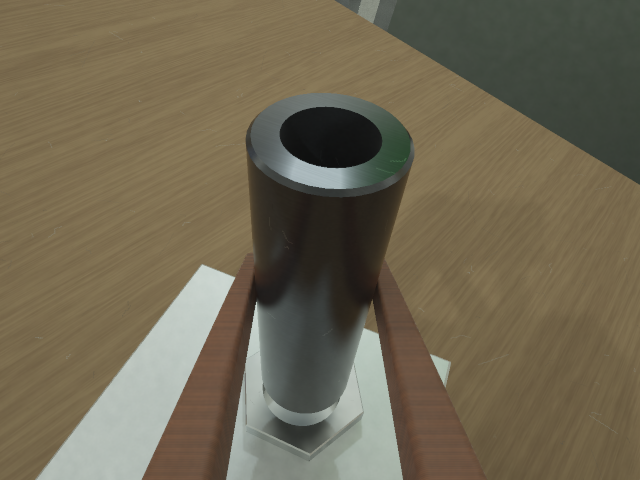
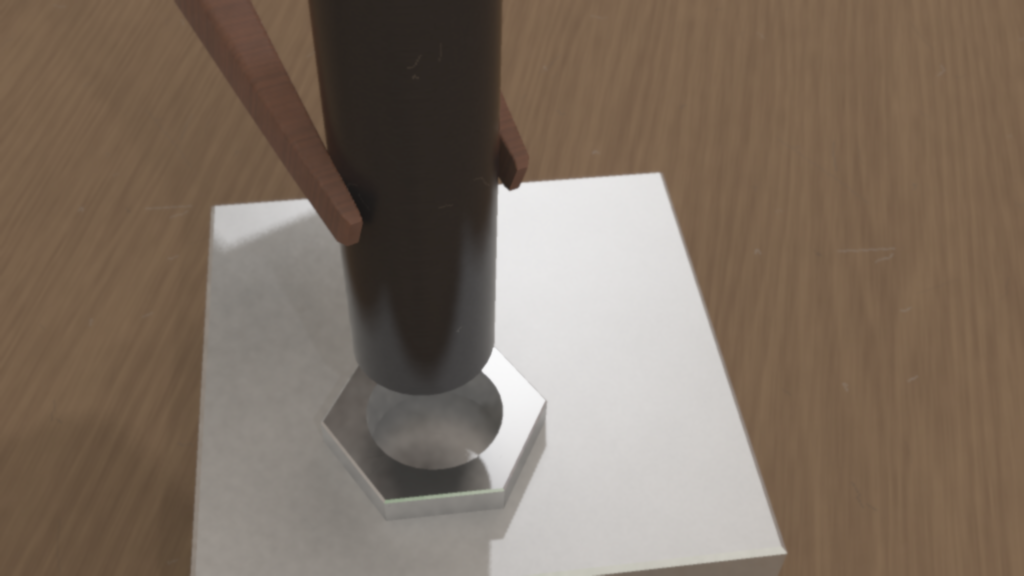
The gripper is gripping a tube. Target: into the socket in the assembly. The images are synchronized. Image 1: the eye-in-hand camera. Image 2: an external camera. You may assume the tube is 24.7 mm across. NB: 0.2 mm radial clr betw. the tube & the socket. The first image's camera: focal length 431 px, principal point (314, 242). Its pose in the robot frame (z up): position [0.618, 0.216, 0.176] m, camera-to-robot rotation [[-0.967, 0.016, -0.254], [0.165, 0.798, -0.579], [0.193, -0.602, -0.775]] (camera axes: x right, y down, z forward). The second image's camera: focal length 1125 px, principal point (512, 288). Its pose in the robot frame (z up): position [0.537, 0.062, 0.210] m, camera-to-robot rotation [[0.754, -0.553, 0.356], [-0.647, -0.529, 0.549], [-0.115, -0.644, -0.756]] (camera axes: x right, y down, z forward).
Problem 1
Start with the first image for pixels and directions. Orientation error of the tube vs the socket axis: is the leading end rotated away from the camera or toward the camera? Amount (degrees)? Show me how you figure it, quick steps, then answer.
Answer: If it were straight, the tube would be seen about 25° from end-on
It's seen about 25° from end-on
Its tail end leans 25 - 25 = 0°
So: 0°
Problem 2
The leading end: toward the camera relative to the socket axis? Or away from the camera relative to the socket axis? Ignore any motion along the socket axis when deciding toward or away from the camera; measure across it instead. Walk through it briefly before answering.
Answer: The first image: leading end at (305, 369), socket at (302, 385)
The second image: leading end at (423, 337), socket at (435, 410)
Let g be the gap along the axis, d the offset away from the first image's camera, and s the offset to the right in the first image
s ≈ 0.4 mm
In the first image it looks 4.3 mm out along the axis: 0.39 g + 0.92 d = 4.3
In the second image it looks 12.7 mm out along the axis: 0.58 g - 0.76 d - 0.29 s = 12.7
Solving: g = 18.1 mm, d = -3.0 mm
So: Toward
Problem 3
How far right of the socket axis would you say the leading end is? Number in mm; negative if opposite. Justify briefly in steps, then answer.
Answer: Leading end at (305, 369), socket at (302, 385)
Gap along the axis ≈ 18.2 mm
Pushed straight in, it lands at (302, 394)
Its miss has a component of 1.3 px right
Scale that way ≈ 3.16 px/mm
Offset = 1.3 / 3.16 = 0.4 mm
So: +0.4
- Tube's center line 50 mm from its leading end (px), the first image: (317, 258)
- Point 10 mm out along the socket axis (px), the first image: (303, 371)
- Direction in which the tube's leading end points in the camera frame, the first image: [-0.06, 0.66, 0.75]
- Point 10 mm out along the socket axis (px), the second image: (433, 378)
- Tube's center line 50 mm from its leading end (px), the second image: (412, 113)
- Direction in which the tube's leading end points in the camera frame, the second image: [-0.03, 0.66, 0.75]
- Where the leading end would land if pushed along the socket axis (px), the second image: (426, 399)
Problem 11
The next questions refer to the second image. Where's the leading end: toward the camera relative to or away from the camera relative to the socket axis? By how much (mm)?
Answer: Away, 2.6 mm
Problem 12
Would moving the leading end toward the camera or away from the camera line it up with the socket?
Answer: Toward
